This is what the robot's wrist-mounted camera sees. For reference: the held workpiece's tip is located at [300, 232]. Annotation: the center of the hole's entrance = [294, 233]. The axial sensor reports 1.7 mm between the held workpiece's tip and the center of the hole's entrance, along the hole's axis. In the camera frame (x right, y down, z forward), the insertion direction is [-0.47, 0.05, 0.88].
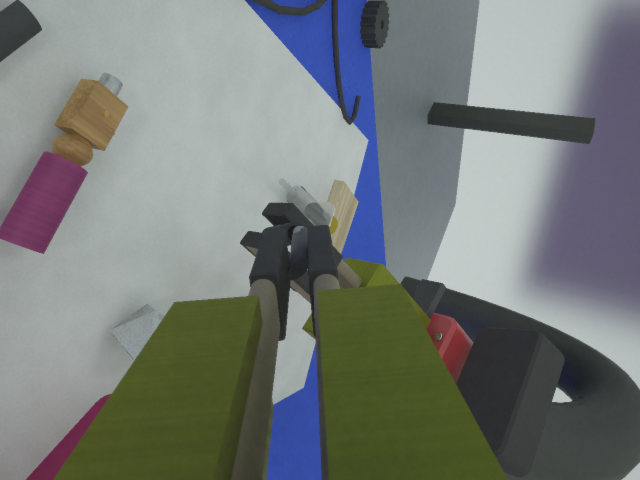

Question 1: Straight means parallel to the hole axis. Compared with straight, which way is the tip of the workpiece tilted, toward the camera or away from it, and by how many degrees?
Away from the camera, 29°
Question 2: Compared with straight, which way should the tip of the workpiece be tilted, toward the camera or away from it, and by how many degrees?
Toward the camera, 29°
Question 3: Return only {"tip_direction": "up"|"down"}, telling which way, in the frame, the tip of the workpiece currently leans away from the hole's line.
{"tip_direction": "up"}
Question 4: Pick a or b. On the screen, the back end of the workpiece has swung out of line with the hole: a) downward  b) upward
a
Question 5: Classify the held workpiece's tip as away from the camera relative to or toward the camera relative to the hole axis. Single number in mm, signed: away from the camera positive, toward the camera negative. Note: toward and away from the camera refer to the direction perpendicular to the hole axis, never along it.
2
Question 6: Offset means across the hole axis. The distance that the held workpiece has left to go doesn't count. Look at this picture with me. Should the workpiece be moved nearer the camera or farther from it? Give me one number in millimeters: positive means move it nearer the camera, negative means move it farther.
+2 mm
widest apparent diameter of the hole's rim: 16 px
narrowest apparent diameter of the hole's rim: 15 px
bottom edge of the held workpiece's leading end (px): [301, 239]
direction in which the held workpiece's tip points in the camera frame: [-0.03, -0.31, 0.95]
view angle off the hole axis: 25°
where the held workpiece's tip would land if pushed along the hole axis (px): [298, 232]
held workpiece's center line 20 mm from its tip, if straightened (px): [323, 229]
